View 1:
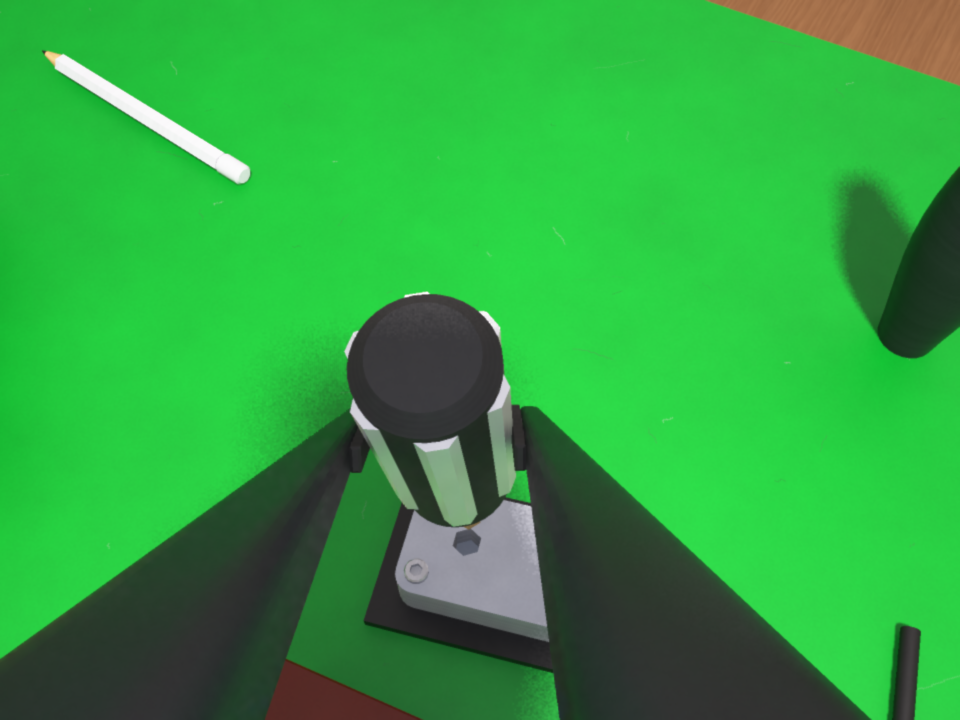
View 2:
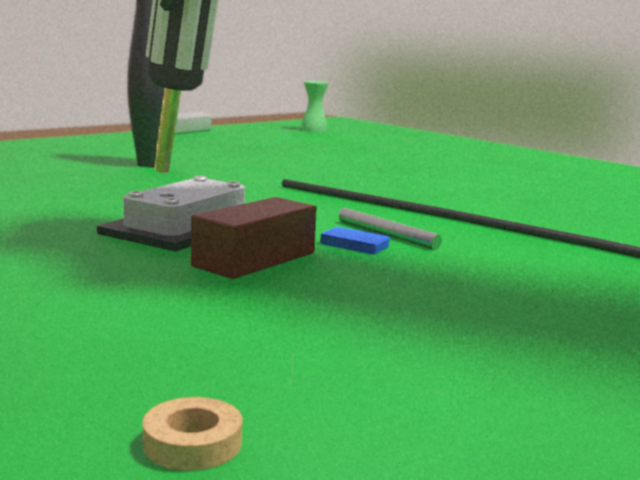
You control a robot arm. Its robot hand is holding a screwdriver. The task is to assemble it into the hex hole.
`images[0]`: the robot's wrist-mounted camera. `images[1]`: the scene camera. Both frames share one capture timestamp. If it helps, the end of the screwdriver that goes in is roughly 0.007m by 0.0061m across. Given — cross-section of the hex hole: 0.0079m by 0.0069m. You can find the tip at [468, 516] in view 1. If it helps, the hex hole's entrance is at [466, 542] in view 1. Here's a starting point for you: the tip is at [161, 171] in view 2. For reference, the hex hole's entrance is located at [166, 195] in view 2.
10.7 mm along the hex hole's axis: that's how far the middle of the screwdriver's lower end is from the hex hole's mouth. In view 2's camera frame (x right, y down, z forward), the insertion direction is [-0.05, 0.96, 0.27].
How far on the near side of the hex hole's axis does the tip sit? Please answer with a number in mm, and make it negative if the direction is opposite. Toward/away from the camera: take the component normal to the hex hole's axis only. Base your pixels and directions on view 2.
-1.7
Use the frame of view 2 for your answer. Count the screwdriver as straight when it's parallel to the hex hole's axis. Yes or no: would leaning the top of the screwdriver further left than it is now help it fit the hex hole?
yes
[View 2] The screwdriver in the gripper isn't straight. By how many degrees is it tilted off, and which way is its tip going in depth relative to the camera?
7°, tip away from the camera
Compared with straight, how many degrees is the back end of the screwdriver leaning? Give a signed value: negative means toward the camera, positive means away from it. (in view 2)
-7°
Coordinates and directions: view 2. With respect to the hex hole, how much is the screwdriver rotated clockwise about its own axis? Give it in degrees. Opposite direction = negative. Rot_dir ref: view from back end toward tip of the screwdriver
-15
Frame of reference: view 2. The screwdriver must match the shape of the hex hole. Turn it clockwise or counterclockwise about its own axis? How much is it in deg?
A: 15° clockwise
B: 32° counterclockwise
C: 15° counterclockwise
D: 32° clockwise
A
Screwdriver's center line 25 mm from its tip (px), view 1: [461, 491]
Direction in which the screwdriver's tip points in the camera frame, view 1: [0.05, 0.39, 0.92]
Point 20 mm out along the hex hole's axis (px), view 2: [166, 151]
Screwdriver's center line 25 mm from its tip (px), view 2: [169, 116]
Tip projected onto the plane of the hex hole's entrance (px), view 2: [161, 194]
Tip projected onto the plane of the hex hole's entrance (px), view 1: [469, 532]
